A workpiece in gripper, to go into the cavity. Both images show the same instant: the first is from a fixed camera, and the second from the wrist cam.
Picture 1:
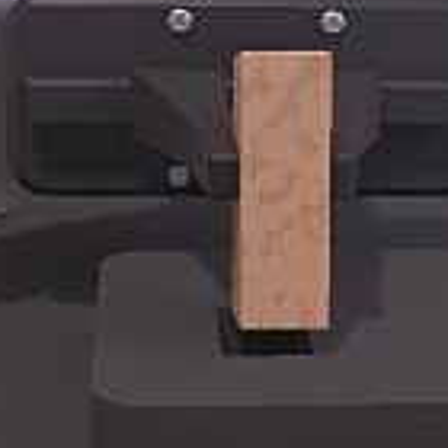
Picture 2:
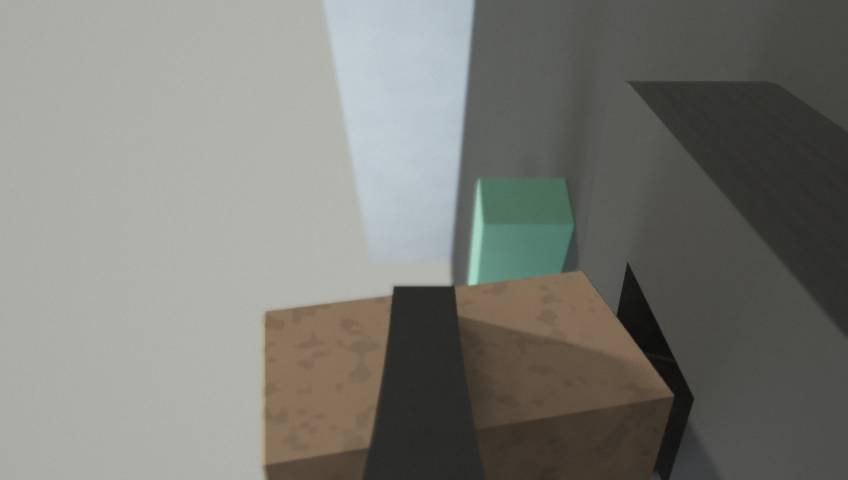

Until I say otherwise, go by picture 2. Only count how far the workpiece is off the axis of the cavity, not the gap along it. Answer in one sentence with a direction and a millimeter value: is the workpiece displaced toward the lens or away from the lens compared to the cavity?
It is displaced 3.8 mm away from the lens.
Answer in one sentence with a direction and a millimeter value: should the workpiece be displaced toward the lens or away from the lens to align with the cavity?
It should be displaced 3.8 mm toward the lens.
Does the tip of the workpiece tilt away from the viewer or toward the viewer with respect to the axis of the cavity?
away
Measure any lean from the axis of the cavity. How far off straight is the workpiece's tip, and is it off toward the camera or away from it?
8.6°, away from the camera
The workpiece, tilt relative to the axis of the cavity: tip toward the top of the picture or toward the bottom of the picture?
up
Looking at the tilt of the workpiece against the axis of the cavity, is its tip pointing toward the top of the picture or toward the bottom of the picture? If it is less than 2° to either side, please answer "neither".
up
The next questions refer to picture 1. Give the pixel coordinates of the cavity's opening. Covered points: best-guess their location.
[262, 329]
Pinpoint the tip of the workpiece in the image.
[278, 319]
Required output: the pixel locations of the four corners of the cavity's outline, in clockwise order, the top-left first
[215, 305], [299, 305], [314, 355], [222, 356]
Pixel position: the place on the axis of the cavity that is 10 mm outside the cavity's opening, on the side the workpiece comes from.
[263, 279]
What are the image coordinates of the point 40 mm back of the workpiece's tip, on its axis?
[279, 107]
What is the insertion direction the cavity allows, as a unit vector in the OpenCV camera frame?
[-0.03, 0.96, 0.29]
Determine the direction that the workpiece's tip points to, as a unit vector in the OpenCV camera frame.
[-0.01, 1.00, 0.09]
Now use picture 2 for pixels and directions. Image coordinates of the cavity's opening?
[644, 366]
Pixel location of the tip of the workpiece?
[616, 366]
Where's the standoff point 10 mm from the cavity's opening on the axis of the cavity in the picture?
[574, 366]
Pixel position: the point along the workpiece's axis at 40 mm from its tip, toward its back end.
[344, 409]
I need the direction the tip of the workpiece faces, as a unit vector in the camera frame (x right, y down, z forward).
[0.98, -0.11, 0.17]
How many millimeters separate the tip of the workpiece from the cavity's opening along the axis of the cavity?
2.9 mm
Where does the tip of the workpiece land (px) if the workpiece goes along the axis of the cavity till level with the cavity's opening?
[635, 366]
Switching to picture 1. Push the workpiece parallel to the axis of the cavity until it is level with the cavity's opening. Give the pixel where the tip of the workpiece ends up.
[277, 334]
